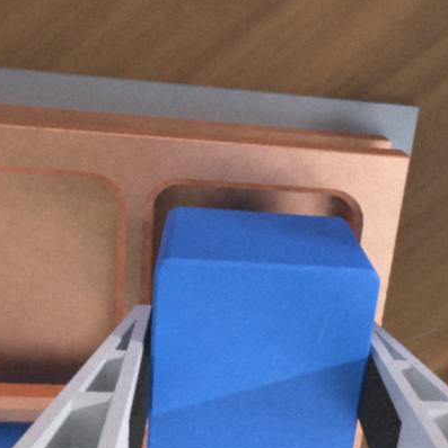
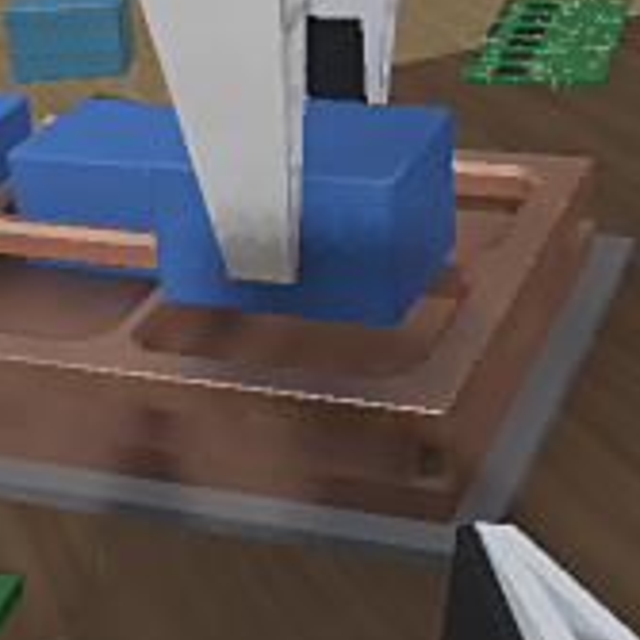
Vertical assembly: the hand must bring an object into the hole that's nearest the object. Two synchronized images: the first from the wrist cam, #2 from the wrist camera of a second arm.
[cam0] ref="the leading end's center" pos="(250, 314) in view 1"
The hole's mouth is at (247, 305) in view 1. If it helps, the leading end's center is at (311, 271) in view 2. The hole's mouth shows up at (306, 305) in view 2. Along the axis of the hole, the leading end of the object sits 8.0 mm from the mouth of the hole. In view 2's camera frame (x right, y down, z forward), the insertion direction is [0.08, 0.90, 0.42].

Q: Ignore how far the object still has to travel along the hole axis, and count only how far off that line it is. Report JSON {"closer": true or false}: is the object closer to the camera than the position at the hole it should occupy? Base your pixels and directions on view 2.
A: {"closer": true}
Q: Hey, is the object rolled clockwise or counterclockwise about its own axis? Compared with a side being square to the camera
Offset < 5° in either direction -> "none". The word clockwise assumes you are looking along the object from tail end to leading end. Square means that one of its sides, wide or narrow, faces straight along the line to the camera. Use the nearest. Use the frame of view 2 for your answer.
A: clockwise
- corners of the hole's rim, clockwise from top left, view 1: (152, 184), (359, 198), (327, 408), (143, 404)
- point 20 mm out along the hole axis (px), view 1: (252, 348)
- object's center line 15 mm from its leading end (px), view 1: (253, 348)
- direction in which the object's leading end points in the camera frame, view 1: [-0.10, -0.32, 0.94]
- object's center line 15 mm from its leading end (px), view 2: (306, 203)
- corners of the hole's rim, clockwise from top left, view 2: (224, 245), (475, 268), (404, 377), (128, 343)
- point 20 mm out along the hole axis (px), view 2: (298, 216)
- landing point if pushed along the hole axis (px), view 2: (314, 306)
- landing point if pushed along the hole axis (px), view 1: (248, 299)
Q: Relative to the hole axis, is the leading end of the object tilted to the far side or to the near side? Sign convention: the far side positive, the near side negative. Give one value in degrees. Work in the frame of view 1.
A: 0
